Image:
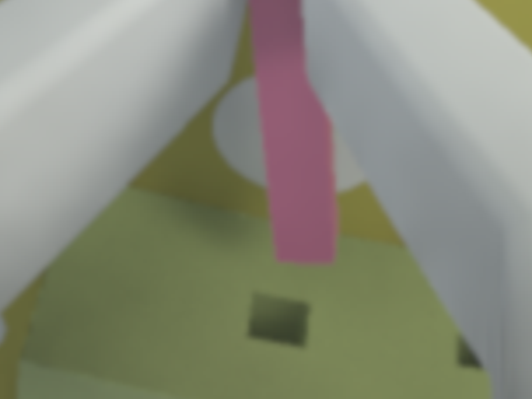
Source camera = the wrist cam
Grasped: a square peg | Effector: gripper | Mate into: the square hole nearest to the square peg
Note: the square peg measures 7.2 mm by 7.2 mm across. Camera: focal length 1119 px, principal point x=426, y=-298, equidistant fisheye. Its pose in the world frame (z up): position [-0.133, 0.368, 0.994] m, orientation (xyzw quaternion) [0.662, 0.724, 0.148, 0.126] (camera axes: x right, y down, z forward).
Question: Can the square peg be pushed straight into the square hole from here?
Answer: No. Swing the square peg's rear end 16 deg right, pivoting on its tip. Move the square peg 7 mm towards the camera. Then push it straight in.
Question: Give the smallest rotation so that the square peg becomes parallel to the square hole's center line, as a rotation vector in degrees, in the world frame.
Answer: [0, 2, -16]
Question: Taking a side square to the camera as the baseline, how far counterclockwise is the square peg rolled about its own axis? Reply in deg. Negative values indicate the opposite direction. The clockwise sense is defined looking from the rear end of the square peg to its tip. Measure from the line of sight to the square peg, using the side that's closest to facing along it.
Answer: -8
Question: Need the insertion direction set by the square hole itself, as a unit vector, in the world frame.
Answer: [0.98, -0.20, 0.00]
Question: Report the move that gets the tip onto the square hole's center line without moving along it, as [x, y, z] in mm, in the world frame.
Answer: [-0.3, -1.3, 6.8]
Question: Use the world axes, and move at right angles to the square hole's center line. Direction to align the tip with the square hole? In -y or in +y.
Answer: -y
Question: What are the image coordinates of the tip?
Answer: x=307, y=242
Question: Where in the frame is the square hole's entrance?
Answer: x=279, y=319
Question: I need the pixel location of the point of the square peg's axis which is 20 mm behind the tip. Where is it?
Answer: x=298, y=128
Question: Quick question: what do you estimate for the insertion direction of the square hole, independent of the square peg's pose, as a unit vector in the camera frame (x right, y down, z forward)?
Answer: [-0.29, 0.89, 0.36]
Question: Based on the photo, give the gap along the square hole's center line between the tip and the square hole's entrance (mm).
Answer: 8
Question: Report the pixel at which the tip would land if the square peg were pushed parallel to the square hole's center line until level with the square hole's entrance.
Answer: x=293, y=280
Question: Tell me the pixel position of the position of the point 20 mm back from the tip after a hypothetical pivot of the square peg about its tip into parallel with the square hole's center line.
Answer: x=346, y=137
